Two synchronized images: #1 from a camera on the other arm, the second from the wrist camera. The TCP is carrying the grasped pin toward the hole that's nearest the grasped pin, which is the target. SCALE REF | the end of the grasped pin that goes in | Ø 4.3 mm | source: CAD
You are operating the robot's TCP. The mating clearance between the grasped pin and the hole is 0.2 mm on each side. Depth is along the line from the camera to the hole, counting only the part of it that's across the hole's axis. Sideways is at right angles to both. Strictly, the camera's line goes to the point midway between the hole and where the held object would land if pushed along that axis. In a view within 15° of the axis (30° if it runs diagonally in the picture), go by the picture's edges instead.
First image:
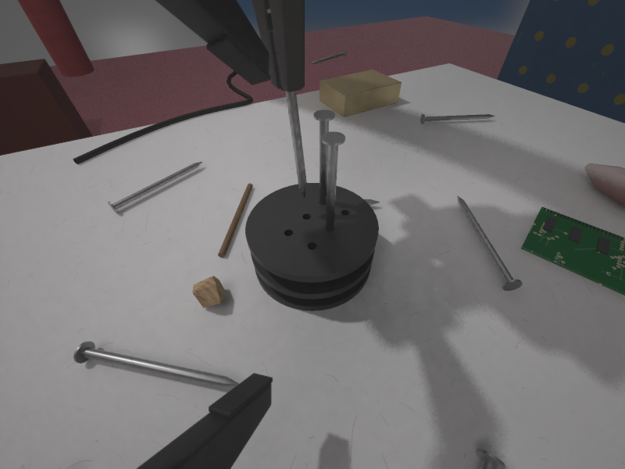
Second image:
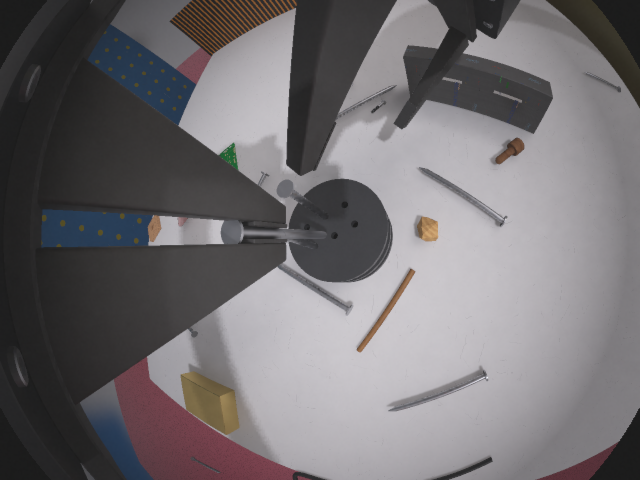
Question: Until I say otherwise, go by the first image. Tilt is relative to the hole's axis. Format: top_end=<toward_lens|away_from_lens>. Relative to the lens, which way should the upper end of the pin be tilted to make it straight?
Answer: top_end=toward_lens
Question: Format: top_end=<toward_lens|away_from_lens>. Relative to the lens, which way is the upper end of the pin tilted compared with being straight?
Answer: top_end=away_from_lens
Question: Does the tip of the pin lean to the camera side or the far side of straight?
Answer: It leans to the camera side, by 10°.
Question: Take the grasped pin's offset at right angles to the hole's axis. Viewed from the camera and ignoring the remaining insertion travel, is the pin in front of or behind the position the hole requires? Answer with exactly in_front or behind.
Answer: behind
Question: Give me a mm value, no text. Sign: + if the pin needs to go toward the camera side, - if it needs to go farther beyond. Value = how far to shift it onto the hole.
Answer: 1.9
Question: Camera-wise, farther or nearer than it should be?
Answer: Farther
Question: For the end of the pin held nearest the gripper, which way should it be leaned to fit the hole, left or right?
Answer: right
